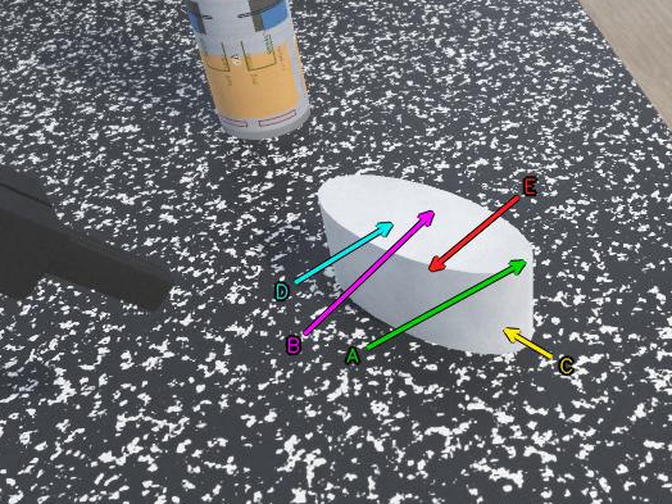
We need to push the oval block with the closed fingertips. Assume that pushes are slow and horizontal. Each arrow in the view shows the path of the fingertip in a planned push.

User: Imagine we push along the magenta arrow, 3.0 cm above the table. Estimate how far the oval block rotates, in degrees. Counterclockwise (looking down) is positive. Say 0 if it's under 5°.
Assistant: -44
